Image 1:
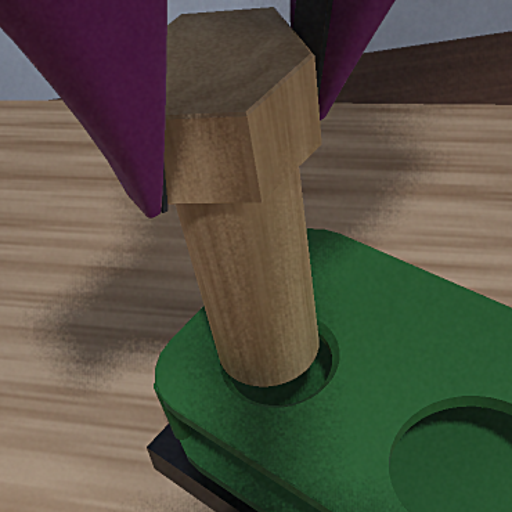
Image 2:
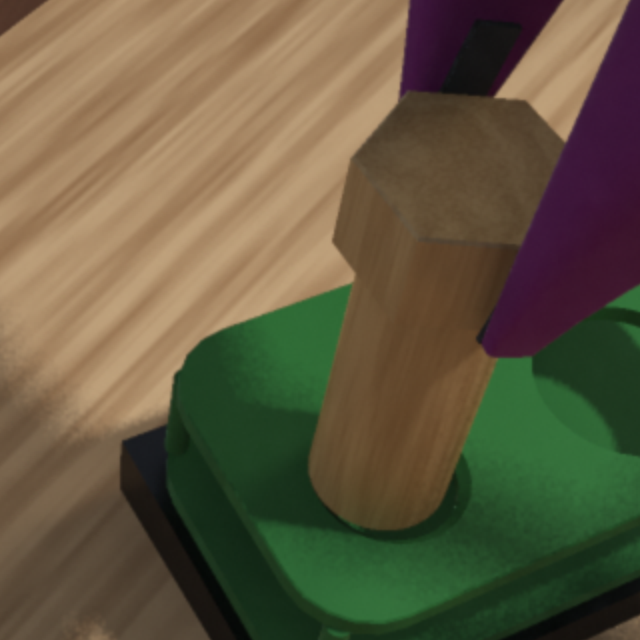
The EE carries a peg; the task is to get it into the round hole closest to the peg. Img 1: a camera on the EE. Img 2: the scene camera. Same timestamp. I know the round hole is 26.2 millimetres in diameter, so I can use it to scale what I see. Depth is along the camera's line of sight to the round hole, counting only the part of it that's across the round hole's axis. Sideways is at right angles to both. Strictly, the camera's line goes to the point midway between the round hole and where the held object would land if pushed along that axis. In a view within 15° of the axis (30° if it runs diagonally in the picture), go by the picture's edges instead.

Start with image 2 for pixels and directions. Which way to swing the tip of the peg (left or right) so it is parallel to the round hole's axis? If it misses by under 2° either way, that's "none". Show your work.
Tip at (377, 471)
50 mm back along its center line: (434, 292)
If it were straight, that would be at (437, 295)
The difference has a component of 3.8 px left
At about 6.53 px/mm, that's 3.8 / 6.53 = 0.6 mm
Its tail end leans asin(0.6 / 50) = 1° that way, so its tip points right
Answer: none

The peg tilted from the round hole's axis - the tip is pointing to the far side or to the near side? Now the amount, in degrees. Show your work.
If it were straight, the peg would be seen about 35° from end-on
It's seen about 36° from end-on
Its tail end leans 36 - 35 = 1° to the far side, so its tip points to the near side
Answer: Near side, 1°

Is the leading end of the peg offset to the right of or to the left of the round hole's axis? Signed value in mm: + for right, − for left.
-2.3

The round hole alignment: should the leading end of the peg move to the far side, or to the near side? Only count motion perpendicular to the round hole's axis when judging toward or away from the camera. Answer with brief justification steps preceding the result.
Image 2: tip at (377, 471), round hole at (390, 473)
Image 1: tip at (268, 345), round hole at (279, 357)
Let g be the gap along the axis, d the offset away from image 2's camera, and s the offset to the right in image 2
s ≈ -2.3 mm
In image 2 it looks -0.4 mm out along the axis: 0.58 g + 0.82 d + 0.01 s = -0.4
In image 1 it looks -2.1 mm across the axis (right is positive): 1.0 d - 0.08 s = -2.1
Solving: g = 2.6 mm, d = -2.3 mm
Answer: Far side
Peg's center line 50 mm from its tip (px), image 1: (236, 187)
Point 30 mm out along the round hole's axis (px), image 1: (262, 275)
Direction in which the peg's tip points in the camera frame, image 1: [0.18, 0.55, 0.81]
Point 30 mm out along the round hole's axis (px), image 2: (424, 376)
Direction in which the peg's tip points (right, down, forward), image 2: [-0.03, 0.61, 0.79]
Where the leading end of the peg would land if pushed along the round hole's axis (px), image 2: (374, 478)
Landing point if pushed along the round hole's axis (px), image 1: (269, 351)

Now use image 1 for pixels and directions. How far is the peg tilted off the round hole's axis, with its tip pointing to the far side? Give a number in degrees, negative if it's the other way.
-1
